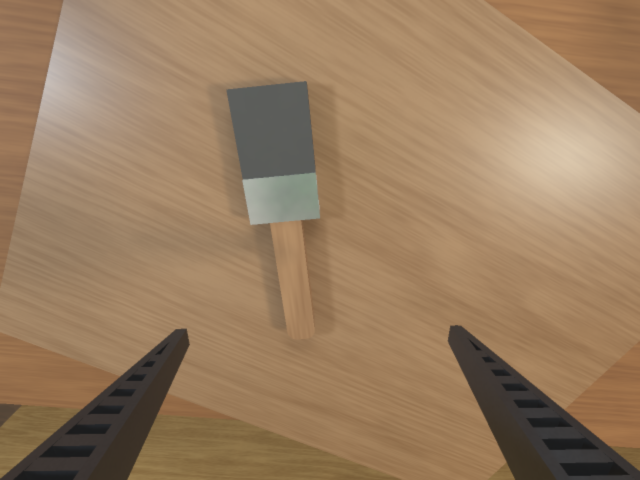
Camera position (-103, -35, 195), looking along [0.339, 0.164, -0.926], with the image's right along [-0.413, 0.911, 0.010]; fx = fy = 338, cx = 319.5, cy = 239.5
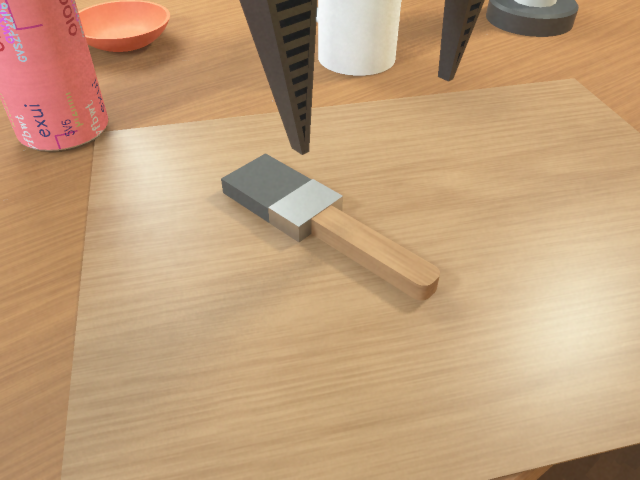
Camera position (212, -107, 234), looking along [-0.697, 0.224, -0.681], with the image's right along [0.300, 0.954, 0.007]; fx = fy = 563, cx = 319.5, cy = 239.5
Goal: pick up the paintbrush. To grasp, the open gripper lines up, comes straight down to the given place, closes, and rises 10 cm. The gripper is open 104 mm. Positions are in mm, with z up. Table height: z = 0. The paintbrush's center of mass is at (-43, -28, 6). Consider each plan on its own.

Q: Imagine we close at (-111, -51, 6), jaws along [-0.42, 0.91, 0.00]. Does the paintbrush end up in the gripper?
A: No.

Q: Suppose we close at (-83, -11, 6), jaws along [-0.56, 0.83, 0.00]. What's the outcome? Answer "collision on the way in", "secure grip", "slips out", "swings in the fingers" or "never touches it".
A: collision on the way in

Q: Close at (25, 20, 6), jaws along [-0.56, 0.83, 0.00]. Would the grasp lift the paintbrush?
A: Yes

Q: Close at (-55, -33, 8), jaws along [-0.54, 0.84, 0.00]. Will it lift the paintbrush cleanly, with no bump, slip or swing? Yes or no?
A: Yes

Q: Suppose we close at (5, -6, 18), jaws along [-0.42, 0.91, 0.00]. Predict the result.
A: The fingers miss it, and close on air.

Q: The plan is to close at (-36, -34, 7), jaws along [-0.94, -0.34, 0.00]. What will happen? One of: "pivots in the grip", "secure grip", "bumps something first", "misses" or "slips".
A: bumps something first

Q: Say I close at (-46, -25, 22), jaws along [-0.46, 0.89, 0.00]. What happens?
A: The fingers miss it, and close on air.

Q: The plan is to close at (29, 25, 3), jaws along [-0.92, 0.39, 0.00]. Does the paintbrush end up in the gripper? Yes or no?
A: No

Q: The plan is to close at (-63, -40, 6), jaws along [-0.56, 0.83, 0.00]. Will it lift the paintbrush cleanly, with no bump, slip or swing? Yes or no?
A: Yes

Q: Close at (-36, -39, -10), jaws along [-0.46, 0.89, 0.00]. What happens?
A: A finger hits the table on the way in.
